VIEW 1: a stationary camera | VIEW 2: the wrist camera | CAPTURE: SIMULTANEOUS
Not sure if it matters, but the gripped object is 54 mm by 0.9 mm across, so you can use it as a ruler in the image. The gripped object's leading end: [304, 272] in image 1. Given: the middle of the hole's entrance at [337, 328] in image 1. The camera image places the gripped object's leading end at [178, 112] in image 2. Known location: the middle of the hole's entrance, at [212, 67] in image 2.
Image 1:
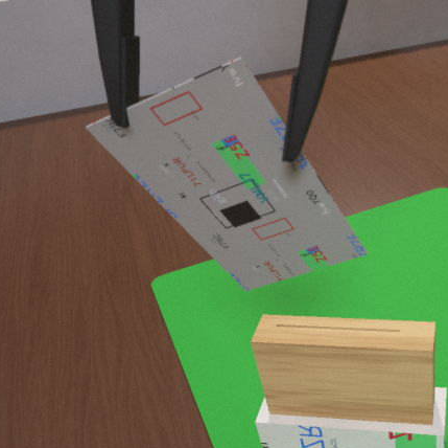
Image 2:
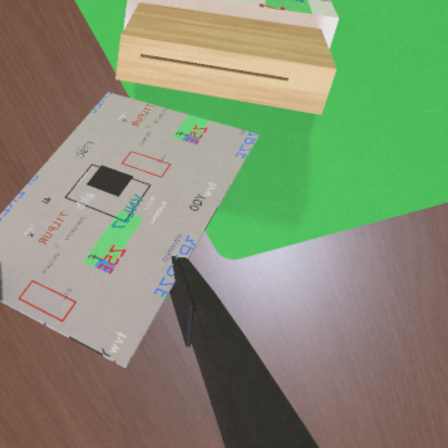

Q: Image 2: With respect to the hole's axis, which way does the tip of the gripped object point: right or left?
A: right
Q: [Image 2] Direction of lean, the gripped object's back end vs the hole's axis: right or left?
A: left
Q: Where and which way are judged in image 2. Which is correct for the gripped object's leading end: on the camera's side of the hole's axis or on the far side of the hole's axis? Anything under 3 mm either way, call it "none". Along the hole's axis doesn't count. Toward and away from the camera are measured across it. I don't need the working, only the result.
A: far side
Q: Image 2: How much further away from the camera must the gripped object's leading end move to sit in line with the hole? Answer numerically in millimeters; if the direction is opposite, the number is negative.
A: -4.9
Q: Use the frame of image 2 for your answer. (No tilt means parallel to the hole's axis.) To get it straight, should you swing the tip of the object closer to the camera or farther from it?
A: farther
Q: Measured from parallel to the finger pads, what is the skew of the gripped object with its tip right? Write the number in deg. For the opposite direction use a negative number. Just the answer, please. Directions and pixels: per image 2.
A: 32.6
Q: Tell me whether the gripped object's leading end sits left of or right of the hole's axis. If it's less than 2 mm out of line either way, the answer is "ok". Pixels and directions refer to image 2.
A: left
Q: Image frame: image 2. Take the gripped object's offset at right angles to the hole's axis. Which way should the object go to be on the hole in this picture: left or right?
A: right
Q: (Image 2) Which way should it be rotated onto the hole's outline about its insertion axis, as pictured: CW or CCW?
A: CW
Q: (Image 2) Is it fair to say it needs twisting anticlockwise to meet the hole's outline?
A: No
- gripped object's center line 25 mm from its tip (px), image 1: [271, 232]
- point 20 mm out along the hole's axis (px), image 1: [332, 291]
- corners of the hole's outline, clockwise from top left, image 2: [143, 54], [285, 77], [285, 80], [142, 57]
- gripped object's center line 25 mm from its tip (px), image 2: [144, 160]
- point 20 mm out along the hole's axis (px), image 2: [210, 88]
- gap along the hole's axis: 32.6 mm
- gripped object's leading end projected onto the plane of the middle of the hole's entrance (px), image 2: [186, 76]
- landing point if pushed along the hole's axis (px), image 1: [315, 335]
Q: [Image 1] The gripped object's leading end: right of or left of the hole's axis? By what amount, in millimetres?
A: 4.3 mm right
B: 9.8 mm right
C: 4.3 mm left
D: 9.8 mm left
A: D
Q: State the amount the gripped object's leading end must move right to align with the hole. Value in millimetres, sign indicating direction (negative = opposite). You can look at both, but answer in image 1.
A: 9.8
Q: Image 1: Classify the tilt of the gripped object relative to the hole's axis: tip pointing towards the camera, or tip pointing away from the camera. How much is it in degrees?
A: 11.4 degrees away
